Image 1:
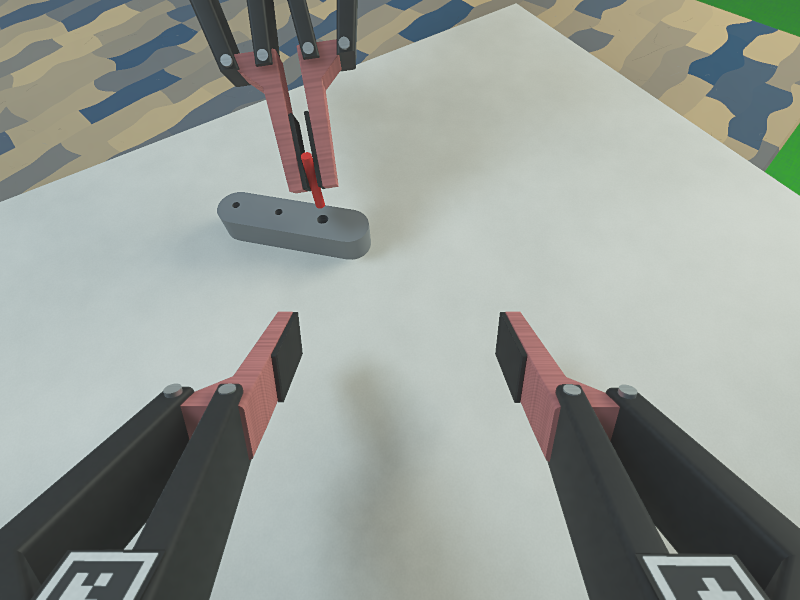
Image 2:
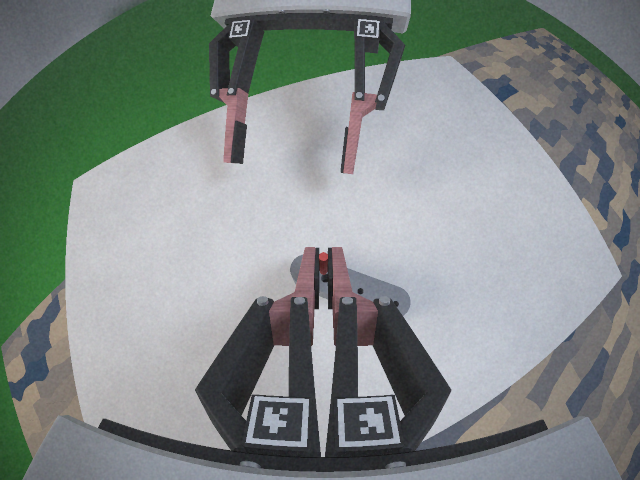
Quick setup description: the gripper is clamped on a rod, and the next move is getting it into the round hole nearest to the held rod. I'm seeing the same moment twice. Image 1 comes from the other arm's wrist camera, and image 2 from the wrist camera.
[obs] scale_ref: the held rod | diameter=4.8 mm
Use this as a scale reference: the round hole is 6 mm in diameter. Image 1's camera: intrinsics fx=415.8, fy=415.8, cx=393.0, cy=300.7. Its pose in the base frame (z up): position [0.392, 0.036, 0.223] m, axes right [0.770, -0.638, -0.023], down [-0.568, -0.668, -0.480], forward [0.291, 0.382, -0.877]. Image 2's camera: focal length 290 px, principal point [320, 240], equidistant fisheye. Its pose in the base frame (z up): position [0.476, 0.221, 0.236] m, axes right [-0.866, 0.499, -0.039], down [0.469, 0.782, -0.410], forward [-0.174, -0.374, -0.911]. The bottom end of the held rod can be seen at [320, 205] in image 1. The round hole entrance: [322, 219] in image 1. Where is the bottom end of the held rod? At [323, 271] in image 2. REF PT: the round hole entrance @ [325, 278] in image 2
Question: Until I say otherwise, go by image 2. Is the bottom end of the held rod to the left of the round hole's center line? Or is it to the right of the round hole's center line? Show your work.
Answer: Tip at [323, 271], round hole at [325, 278]
Gap along the axis ≈ 11.8 mm
Pushed straight in, it lands at [324, 276]
Its miss has a component of 1.2 px left
Scale that way ≈ 1.52 px/mm
Offset = 1.2 / 1.52 = 0.8 mm
Final answer: Left

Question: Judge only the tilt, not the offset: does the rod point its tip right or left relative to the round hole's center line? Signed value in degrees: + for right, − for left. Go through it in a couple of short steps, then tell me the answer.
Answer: Tip at [323, 271]
30 mm back along its center line: [323, 256]
If it were straight, that would be at [321, 253]
The difference has a component of 1.3 px right
At about 1.92 px/mm, that's 1.3 / 1.92 = 0.7 mm
Its back end leans asin(0.7 / 30) = 1° that way, so its tip points left
Final answer: -1

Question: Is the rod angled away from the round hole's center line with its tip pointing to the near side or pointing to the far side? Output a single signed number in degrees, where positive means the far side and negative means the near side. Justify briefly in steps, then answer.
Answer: If it were straight, the rod would be seen about 18° from end-on
It's seen about 15° from end-on
Its back end leans 18 - 15 = 3° to the near side, so its tip points to the far side
Final answer: 3

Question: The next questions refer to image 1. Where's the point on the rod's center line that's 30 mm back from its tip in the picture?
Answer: [306, 155]

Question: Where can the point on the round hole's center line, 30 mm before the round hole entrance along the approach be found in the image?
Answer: [311, 176]

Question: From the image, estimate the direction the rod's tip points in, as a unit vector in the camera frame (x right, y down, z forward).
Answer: [0.06, 0.53, 0.85]

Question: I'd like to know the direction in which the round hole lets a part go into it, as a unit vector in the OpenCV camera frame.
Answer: [0.02, 0.48, 0.88]

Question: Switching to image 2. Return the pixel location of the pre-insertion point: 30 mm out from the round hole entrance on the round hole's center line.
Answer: [324, 262]

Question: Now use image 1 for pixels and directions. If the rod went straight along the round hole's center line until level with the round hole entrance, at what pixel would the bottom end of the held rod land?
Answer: [324, 220]

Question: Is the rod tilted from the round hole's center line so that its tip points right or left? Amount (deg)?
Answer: Right, 1°
